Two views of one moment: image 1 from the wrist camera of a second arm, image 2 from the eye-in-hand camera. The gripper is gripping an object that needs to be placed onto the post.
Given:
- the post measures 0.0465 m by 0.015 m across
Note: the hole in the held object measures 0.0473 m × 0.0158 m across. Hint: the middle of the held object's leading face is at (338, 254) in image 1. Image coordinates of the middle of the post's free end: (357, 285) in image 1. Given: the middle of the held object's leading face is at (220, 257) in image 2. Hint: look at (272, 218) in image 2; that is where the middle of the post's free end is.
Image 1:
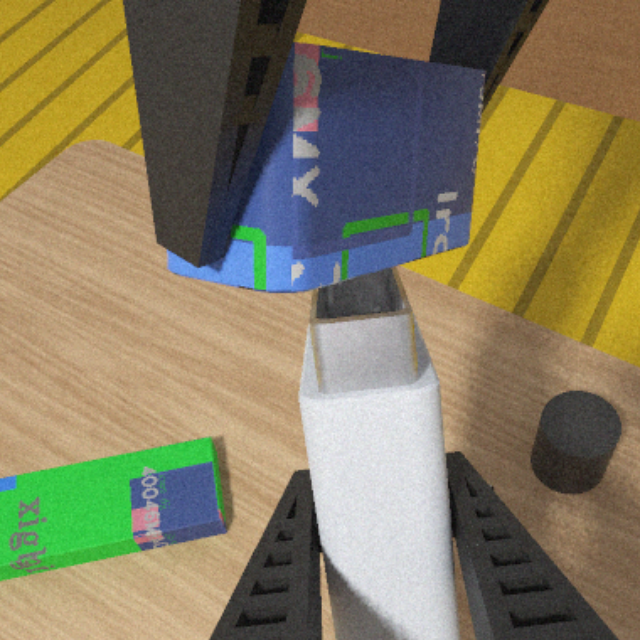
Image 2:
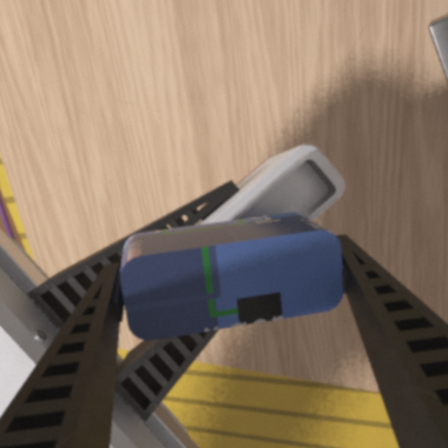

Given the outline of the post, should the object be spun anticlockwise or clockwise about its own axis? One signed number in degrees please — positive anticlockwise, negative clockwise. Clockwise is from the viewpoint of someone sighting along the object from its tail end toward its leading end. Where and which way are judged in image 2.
33

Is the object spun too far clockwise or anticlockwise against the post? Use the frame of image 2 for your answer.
clockwise

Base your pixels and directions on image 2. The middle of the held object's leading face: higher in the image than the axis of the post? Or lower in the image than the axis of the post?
Lower

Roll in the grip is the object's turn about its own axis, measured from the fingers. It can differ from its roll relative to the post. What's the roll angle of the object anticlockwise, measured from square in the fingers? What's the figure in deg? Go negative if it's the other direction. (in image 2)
-1

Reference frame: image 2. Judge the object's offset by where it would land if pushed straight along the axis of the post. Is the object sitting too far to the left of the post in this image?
Yes

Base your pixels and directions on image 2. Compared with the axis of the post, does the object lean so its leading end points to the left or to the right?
Left

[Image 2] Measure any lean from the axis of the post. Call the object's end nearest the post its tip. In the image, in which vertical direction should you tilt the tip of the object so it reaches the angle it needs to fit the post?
Down

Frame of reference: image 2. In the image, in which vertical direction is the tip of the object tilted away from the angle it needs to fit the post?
Up
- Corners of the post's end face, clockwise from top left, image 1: (316, 265), (392, 256), (414, 313), (308, 326)
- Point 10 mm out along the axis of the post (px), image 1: (350, 225)
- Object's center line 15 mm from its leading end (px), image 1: (342, 142)
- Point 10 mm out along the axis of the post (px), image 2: (277, 220)
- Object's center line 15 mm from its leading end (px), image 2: (229, 272)
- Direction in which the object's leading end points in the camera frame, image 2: [-0.16, -0.20, 0.97]
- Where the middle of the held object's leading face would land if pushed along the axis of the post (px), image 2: (219, 254)
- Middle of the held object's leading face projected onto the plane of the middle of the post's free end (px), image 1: (346, 313)

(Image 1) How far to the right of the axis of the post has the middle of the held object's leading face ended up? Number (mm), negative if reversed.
-2
